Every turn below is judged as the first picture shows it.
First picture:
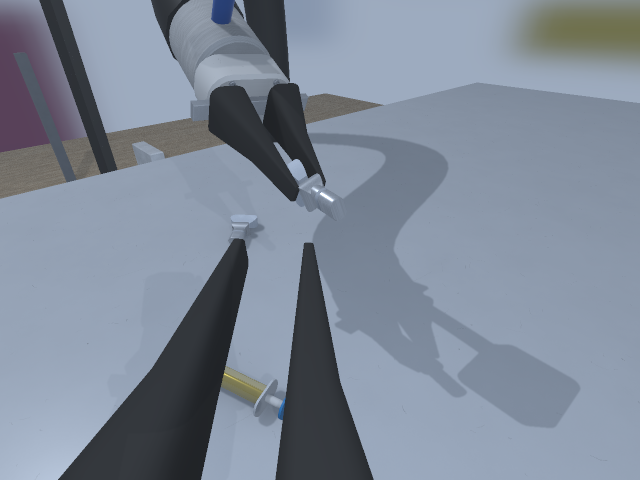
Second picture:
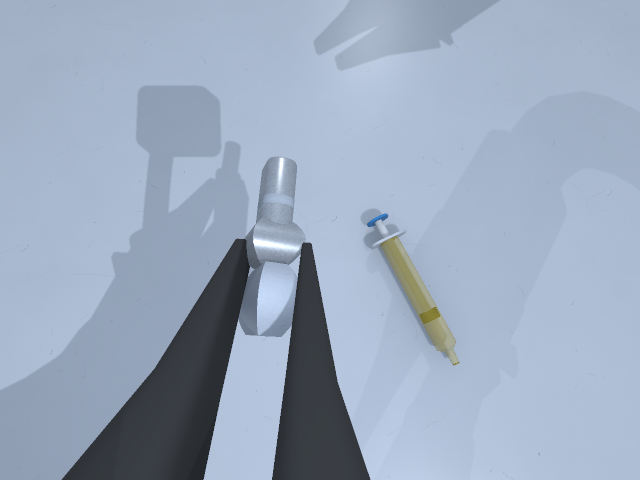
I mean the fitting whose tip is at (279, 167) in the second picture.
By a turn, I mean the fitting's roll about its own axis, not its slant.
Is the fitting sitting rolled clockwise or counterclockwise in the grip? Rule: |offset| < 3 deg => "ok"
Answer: counterclockwise
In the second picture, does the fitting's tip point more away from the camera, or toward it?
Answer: away
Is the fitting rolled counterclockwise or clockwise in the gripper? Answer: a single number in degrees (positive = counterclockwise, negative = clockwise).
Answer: +22.7
